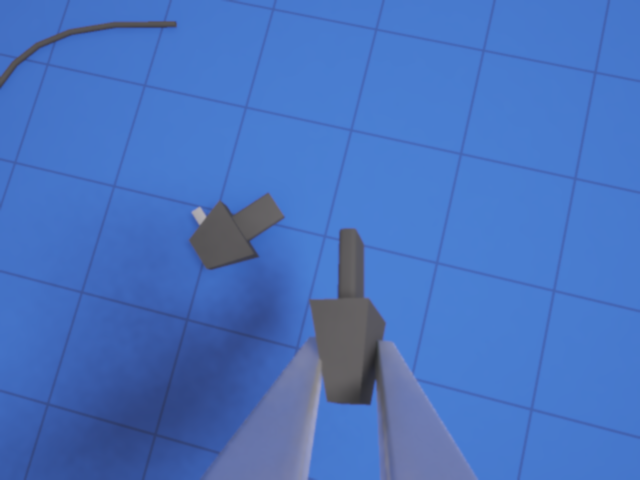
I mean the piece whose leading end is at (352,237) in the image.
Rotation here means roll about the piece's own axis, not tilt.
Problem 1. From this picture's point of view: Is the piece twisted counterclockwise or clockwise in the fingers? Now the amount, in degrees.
12° counterclockwise
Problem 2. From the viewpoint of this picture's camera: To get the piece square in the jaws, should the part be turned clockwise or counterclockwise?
Clockwise
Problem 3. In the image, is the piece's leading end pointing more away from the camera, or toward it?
Away
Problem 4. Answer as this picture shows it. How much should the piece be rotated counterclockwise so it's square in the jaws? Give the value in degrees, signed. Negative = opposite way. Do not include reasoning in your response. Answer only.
-12
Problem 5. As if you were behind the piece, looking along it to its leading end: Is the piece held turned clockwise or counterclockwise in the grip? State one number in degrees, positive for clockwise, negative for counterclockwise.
-12
